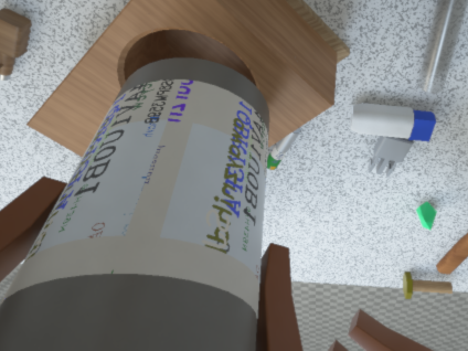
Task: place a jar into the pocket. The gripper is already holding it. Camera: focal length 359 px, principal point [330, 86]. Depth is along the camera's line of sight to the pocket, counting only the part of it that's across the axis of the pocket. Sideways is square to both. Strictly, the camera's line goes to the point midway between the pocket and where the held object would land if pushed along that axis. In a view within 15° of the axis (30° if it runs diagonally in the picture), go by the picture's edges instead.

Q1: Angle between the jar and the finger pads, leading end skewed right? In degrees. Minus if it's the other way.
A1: -8
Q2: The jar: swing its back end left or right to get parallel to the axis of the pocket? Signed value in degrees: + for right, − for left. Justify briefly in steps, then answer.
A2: Leading end at [198, 112]
50 mm back along its center line: [168, 217]
If it were straight, that would be at [145, 212]
The difference has a component of 23.4 px right
At about 3.16 px/mm, that's 23.4 / 3.16 = 7.4 mm
Its back end leans asin(7.4 / 50) = 9° that way, so its leading end points left
=> -9
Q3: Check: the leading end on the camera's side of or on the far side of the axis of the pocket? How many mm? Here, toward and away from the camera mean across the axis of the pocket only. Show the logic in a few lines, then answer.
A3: Leading end at [198, 112], pocket at [190, 91]
Gap along the axis ≈ 16.6 mm
Pushed straight in, it lands at [210, 90]
Its miss has a component of 9.8 px towards the camera
Scale that way ≈ 1.57 px/mm
Offset = 9.8 / 1.57 = 6.2 mm
=> camera's side, 6.2 mm
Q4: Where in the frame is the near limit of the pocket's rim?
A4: [216, 43]
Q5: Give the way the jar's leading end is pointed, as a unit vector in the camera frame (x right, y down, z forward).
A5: [-0.08, -0.64, 0.77]
